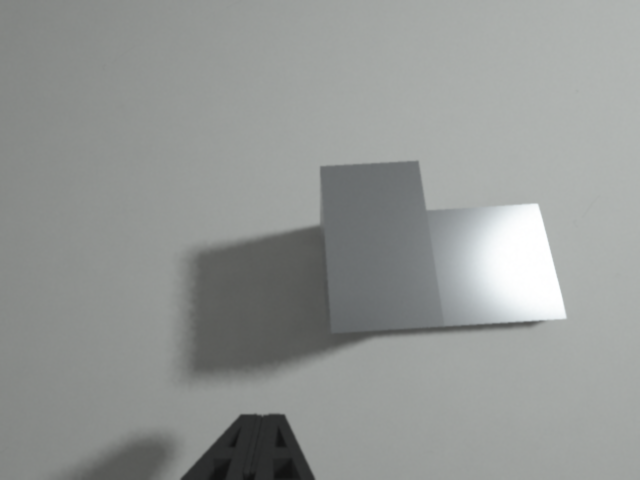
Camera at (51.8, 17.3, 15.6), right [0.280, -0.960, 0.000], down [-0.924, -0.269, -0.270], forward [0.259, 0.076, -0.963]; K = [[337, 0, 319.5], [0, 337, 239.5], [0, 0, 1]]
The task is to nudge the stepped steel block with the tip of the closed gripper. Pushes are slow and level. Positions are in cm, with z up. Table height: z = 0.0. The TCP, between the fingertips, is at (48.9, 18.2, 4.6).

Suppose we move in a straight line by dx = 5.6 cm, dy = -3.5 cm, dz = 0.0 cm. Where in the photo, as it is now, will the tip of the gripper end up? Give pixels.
(418, 275)

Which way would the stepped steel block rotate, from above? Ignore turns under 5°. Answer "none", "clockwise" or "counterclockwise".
none

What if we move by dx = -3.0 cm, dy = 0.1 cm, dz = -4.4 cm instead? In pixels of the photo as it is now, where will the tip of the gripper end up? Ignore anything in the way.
(253, 477)

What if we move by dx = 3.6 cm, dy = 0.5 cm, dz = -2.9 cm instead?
(292, 306)

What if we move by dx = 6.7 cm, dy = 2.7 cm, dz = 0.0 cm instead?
(250, 196)

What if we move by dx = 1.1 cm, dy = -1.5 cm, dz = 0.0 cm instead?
(322, 400)

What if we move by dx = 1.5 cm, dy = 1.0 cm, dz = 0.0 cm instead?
(249, 362)

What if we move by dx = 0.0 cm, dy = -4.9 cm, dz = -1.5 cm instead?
(415, 460)

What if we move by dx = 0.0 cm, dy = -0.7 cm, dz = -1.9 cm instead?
(290, 417)
